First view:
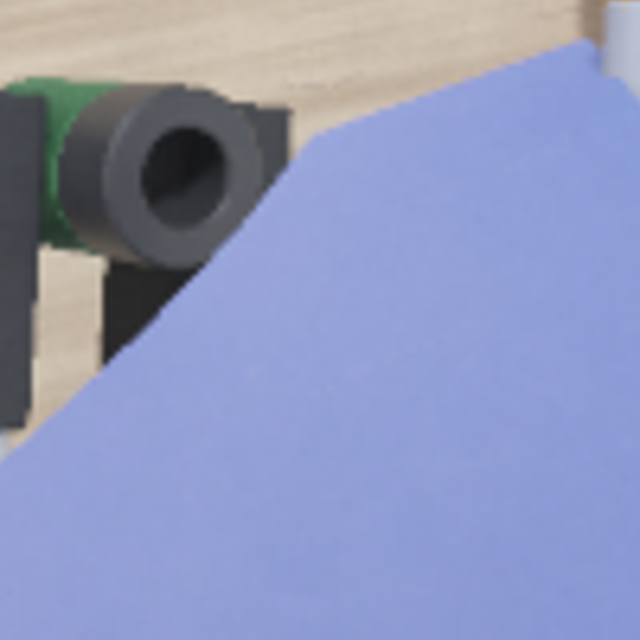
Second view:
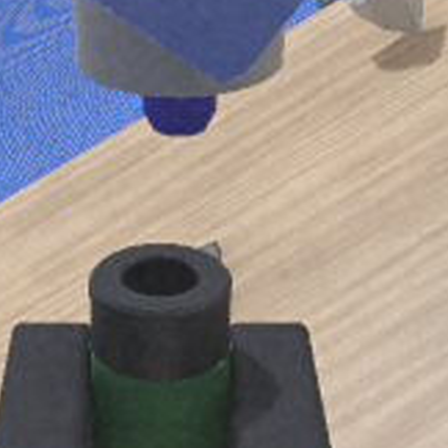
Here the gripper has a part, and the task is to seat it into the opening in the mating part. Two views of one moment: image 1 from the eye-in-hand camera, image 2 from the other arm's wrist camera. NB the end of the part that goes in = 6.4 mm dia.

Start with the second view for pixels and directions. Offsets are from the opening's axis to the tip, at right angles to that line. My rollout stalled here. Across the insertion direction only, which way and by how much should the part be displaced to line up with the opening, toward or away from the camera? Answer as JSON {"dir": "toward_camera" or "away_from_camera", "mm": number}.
{"dir": "away_from_camera", "mm": 3.4}
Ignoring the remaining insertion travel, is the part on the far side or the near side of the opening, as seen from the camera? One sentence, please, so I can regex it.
It is on the near side.
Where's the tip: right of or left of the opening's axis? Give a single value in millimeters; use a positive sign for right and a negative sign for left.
1.7
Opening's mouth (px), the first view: (188, 178)
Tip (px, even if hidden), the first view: (337, 245)
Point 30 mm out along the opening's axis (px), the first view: (442, 208)
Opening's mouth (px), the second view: (160, 275)
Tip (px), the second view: (179, 125)
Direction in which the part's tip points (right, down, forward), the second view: [0.01, 0.90, 0.44]
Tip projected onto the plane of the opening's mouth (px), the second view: (178, 293)
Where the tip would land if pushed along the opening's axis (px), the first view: (204, 225)
